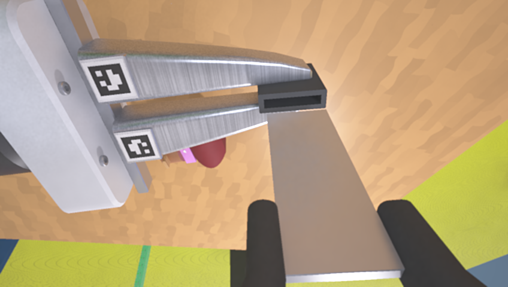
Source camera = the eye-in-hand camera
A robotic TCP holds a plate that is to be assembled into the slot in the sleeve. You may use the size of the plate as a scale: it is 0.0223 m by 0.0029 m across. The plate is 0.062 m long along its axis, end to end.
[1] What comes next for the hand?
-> It's lined up and straight, so push it straight in.
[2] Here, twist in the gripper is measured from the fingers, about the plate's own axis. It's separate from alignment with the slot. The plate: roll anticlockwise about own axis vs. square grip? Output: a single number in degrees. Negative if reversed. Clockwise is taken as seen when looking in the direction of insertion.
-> +5
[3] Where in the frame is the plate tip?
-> (296, 114)
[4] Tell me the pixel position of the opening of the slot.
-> (292, 101)
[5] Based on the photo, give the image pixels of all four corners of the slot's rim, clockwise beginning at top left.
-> (263, 99), (321, 94), (320, 103), (264, 108)
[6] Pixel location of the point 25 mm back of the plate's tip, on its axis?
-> (307, 155)
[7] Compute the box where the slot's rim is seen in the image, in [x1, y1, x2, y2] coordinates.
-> [263, 94, 321, 108]
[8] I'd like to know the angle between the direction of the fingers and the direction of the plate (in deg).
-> 8
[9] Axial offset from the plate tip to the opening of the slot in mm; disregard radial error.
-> 10.6 mm
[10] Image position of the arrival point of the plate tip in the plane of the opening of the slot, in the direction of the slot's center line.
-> (292, 102)
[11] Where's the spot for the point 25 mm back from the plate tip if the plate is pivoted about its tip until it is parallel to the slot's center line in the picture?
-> (308, 155)
